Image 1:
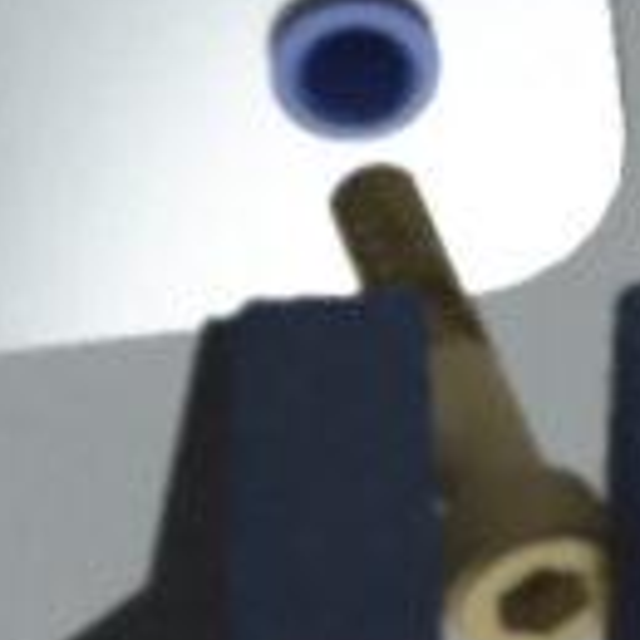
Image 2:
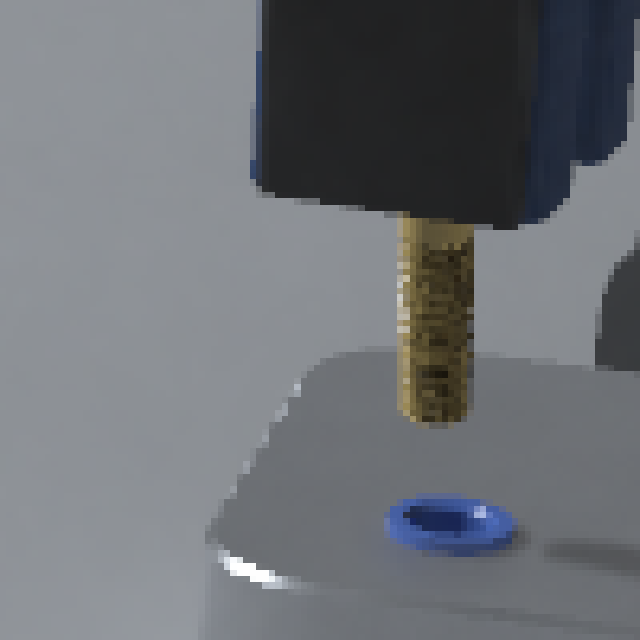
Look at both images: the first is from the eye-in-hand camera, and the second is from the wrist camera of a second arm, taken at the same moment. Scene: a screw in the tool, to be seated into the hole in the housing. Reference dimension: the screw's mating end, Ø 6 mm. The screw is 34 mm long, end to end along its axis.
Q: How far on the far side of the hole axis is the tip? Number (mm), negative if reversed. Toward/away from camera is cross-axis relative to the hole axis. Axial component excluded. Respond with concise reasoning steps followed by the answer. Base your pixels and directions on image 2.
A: Image 2: tip at x=435, y=409, hole at x=451, y=518
Image 1: tip at x=372, y=197, hole at x=355, y=76
Let g be the gap along the axis, d the offset away from image 2's camera, and s the offset to the right in image 2
s ≈ -2.0 mm
In image 2 it looks 8.9 mm out along the axis: 0.93 g + 0.36 d = 8.9
In image 1 it looks 0.8 mm across the axis (right is positive): -0.97 d - 0.25 s = 0.8
Solving: g = 9.7 mm, d = -0.3 mm
Final answer: -0.3
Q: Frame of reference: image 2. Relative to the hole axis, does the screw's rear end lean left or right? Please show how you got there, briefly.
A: Tip at x=435, y=409
10 mm back along its center line: x=436, y=304
If it were straight, that would be at x=444, y=294
The difference has a component of 7.1 px left
At about 12.38 px/mm, that's 7.1 / 12.38 = 0.6 mm
Its rear end leans asin(0.6 / 10) = 3° that way, so its tip points right
Final answer: left
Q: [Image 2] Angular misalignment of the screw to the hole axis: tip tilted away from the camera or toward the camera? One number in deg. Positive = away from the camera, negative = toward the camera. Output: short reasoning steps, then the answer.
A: If it were straight, the screw would be seen about 71° from end-on
It's seen about 58° from end-on
Its rear end leans 71 - 58 = 13° toward the camera, so its tip points away from the camera
Final answer: 13
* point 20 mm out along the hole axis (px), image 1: x=360, y=286
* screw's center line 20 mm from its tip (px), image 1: x=466, y=419
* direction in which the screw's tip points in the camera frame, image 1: [-0.16, -0.66, 0.74]
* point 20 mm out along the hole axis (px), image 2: x=469, y=290
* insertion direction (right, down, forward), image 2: [-0.03, 0.94, 0.33]
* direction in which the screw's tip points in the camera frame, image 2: [0.05, 0.85, 0.52]
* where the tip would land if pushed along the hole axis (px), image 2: x=427, y=517
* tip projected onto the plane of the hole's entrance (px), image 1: x=369, y=100
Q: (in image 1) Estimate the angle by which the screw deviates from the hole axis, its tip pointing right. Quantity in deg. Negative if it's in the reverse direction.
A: -13
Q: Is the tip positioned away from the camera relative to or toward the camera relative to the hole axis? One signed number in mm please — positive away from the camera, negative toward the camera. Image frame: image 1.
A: 1.8
